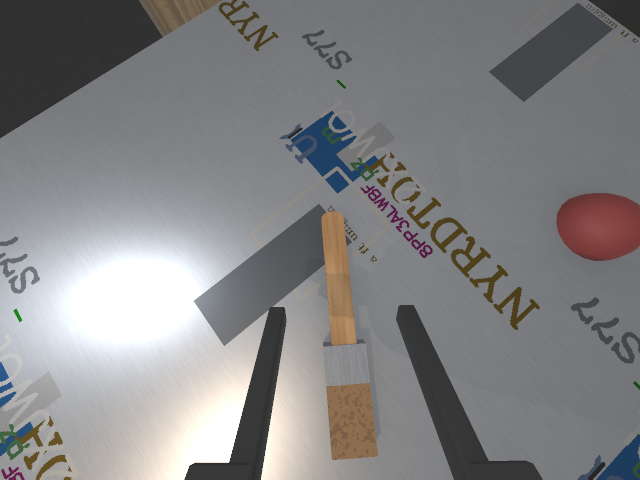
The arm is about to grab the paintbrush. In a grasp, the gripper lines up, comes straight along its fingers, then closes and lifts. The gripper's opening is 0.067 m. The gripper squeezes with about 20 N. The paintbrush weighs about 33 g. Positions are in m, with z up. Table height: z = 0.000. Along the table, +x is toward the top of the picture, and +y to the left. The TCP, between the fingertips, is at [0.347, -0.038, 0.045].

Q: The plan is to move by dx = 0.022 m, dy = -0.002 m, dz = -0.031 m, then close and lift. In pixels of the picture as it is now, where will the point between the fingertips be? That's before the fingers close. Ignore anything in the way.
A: [340, 278]

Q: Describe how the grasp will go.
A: It's held firmly, and lifts cleanly.

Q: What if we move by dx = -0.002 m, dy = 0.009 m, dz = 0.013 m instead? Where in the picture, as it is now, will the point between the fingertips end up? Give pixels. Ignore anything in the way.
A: [327, 319]

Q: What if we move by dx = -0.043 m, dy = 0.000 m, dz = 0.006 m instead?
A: [343, 397]
